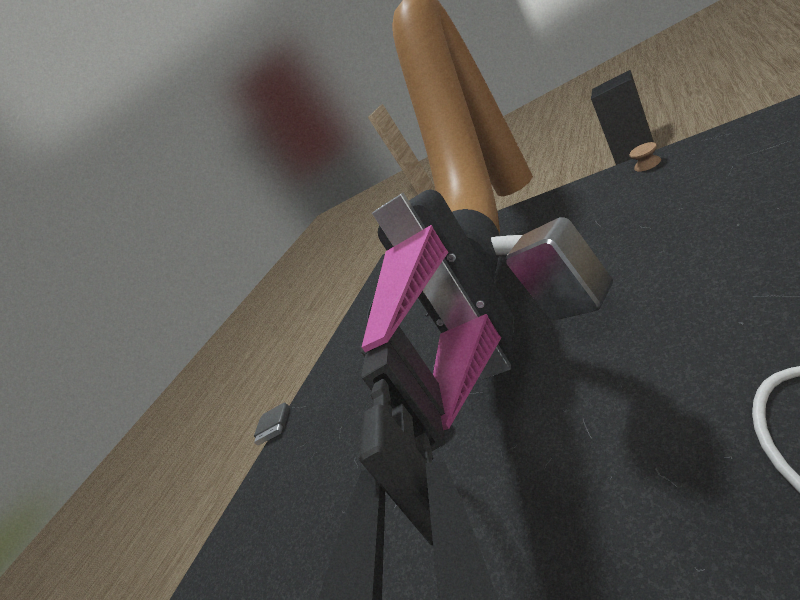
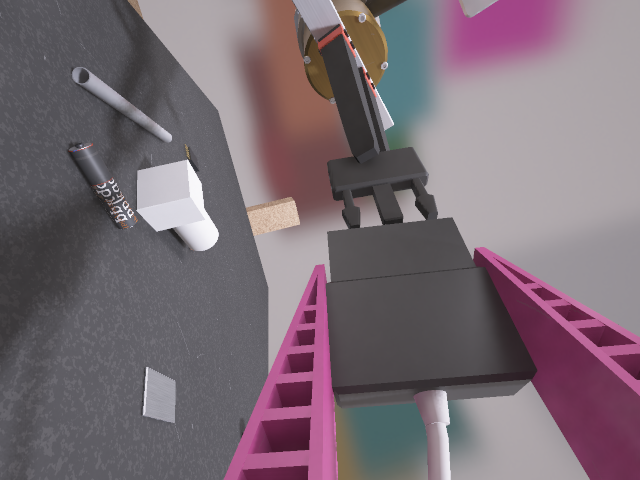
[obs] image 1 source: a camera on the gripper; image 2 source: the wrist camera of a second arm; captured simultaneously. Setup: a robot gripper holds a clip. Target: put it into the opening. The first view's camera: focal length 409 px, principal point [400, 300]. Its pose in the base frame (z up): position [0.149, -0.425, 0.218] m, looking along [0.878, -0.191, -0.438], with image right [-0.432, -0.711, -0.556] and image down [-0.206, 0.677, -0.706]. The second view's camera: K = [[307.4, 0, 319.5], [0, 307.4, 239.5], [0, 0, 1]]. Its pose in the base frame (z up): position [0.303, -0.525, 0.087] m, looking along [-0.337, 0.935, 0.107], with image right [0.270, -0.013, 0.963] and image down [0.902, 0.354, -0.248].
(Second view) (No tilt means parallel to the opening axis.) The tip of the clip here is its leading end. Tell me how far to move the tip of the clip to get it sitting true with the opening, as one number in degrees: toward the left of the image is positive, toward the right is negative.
3°
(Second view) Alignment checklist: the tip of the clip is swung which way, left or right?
right
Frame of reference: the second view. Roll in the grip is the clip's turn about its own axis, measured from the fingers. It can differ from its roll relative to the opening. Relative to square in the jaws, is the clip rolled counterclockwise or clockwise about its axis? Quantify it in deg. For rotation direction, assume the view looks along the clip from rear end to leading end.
26° counterclockwise
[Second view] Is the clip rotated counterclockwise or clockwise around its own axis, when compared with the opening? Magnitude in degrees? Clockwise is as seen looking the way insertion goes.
0°
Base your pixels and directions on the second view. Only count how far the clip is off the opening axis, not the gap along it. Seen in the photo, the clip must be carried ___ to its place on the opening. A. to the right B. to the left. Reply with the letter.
B
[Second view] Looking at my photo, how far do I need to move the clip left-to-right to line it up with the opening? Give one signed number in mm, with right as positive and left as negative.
-3 mm
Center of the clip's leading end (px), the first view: [402, 412]
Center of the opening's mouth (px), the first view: [404, 412]
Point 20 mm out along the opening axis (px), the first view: [405, 445]
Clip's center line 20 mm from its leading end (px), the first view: [404, 450]
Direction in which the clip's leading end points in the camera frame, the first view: [-0.04, -0.33, 0.94]
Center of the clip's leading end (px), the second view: [393, 223]
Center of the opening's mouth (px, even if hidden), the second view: [388, 235]
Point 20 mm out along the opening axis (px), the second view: [378, 197]
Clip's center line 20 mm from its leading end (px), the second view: [380, 188]
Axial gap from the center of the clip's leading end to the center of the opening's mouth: 5 mm
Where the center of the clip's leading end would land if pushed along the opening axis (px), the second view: [396, 232]
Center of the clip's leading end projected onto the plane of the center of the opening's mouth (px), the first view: [401, 405]
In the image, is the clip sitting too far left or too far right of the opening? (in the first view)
Left
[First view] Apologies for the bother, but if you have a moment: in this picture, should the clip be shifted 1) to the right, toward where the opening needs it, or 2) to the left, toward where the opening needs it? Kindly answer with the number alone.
1
